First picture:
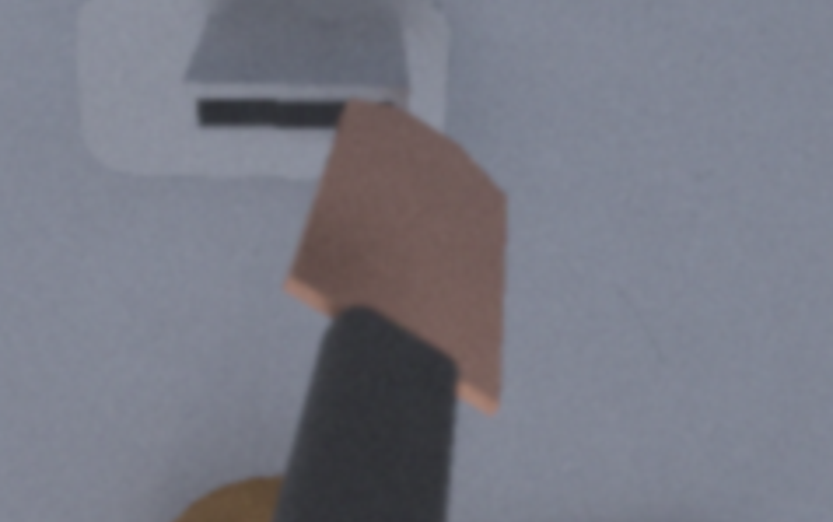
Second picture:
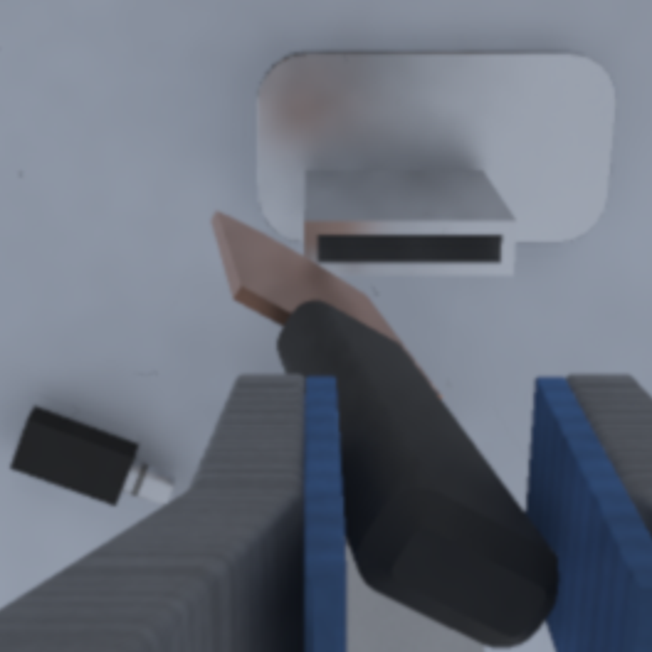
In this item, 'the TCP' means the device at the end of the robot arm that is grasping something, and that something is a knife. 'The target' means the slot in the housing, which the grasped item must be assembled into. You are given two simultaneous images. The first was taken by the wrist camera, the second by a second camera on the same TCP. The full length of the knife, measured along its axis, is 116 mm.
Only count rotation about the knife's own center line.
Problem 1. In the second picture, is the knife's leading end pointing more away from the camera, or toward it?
away
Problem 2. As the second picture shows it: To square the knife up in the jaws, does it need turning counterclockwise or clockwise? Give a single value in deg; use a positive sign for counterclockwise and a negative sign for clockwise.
31
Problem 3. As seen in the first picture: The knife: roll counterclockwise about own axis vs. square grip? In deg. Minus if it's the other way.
-31
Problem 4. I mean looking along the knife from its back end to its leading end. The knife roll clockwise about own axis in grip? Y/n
yes
